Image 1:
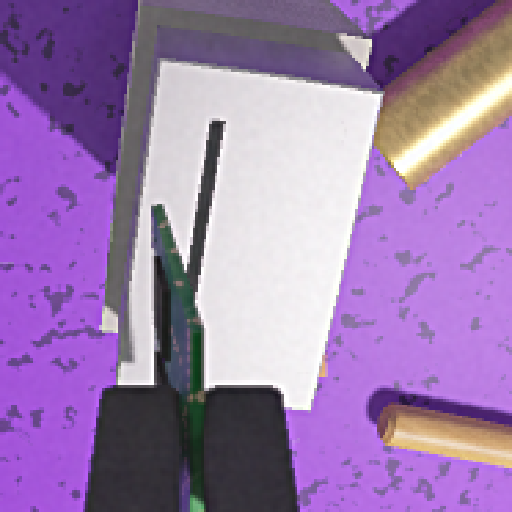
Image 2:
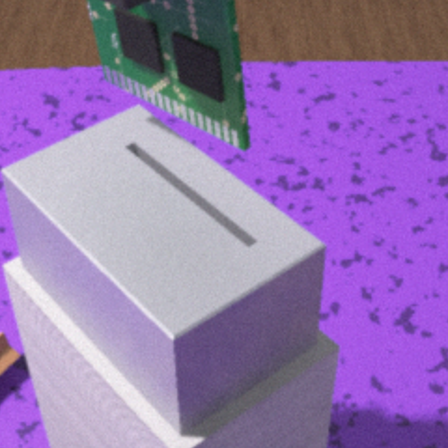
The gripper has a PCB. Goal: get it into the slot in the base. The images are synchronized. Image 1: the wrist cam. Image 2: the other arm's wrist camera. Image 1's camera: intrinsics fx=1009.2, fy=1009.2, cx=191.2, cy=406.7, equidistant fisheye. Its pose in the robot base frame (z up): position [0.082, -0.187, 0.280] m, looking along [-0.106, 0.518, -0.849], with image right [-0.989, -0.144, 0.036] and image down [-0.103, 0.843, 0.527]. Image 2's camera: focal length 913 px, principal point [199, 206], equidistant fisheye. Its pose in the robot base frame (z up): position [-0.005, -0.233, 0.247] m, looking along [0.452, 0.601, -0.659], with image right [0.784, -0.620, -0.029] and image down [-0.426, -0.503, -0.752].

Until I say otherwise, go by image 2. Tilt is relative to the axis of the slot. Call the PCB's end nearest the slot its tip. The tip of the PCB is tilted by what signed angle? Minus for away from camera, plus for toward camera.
-4°
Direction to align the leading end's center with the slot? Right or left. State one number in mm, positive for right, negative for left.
+2
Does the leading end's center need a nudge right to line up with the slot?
Yes
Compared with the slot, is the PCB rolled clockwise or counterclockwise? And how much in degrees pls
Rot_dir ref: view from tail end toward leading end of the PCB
Counterclockwise, 8°
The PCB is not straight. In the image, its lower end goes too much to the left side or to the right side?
right
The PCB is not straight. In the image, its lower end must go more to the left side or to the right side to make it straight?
left
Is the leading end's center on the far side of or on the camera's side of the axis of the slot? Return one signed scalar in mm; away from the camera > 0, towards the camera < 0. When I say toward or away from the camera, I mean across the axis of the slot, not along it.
+11
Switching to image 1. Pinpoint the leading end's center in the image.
[158, 319]
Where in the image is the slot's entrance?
[199, 236]
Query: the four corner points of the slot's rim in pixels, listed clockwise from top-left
[210, 119], [225, 121], [188, 343], [175, 342]
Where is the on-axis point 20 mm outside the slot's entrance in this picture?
[205, 294]
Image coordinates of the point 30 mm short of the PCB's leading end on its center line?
[189, 438]
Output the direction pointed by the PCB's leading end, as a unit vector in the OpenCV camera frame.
[-0.15, -0.54, 0.83]
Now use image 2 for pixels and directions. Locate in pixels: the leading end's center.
[173, 112]
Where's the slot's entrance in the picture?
[187, 190]
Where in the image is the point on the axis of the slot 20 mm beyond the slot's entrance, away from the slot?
[182, 98]
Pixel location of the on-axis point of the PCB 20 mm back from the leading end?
[157, 20]
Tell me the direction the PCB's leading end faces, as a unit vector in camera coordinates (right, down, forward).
[0.12, 0.70, 0.70]
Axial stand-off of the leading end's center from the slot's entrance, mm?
10 mm
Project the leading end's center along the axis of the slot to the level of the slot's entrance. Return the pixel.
[176, 154]
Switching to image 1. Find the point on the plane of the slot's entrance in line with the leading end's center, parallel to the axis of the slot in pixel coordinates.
[158, 290]
